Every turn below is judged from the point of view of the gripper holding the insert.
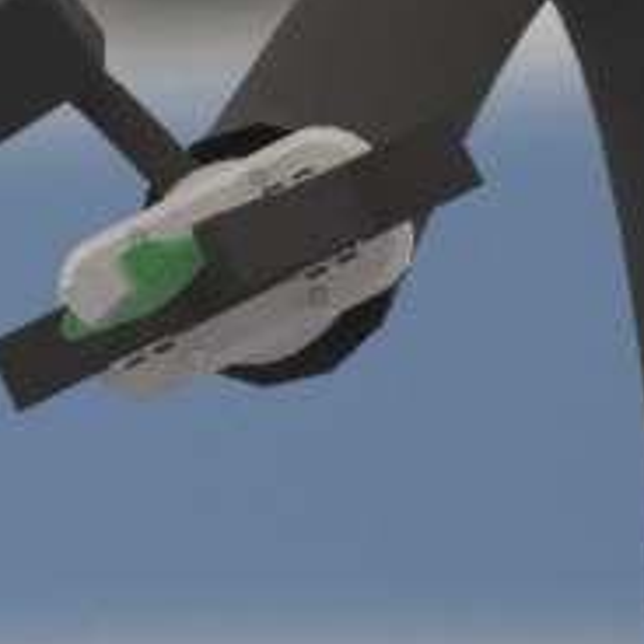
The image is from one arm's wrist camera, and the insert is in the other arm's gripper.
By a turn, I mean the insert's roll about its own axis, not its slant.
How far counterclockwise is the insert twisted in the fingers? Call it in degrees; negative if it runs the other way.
-15.3
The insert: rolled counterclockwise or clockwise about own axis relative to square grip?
clockwise
